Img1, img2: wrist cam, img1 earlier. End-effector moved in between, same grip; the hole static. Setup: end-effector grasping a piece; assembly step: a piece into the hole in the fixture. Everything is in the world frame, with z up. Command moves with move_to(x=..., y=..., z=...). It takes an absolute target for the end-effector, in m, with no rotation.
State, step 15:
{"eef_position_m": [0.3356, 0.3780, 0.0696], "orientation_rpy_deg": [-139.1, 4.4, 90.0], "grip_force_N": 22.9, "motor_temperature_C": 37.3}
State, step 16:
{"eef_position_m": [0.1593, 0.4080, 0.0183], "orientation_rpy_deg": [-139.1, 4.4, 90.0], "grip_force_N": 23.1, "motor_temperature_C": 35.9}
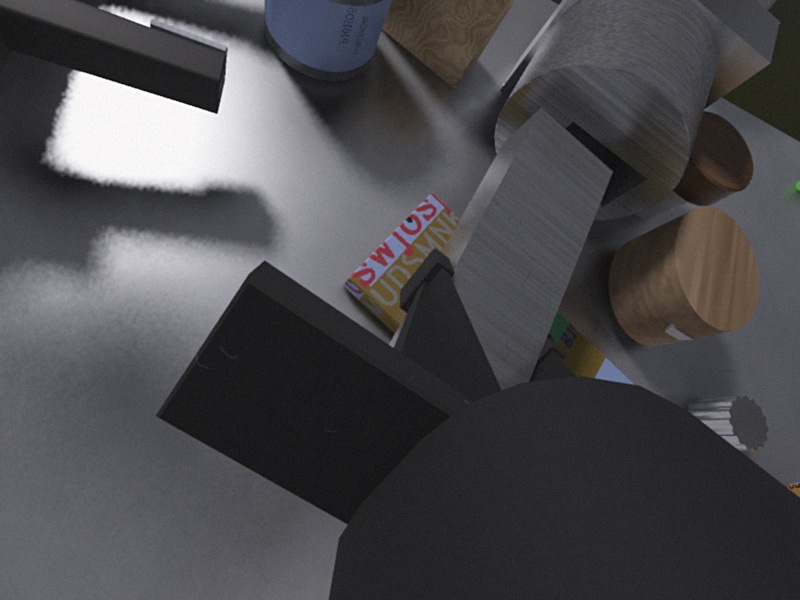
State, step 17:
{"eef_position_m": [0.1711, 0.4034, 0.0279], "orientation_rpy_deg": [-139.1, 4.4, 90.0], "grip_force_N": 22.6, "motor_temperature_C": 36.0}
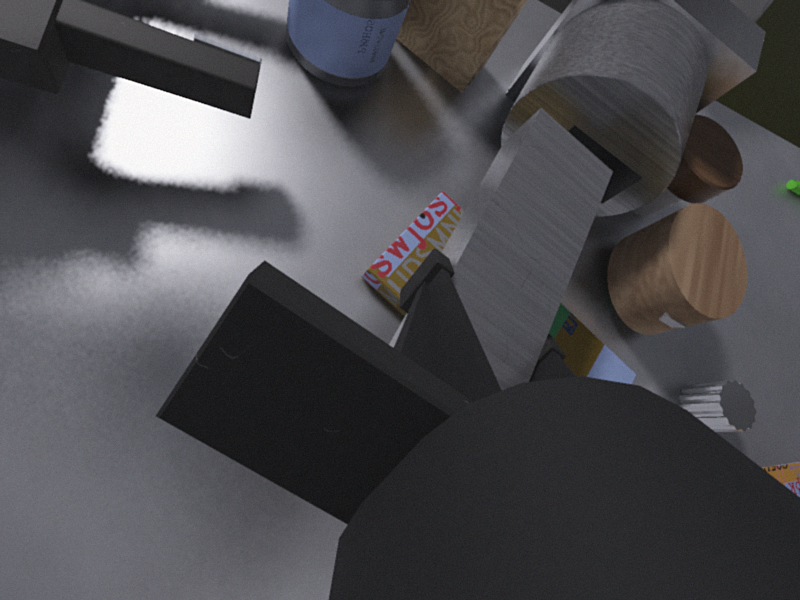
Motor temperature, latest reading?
36.0 C
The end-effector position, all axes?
[0.1711, 0.4034, 0.0279]
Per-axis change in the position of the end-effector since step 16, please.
[0.0118, -0.0046, 0.0096]
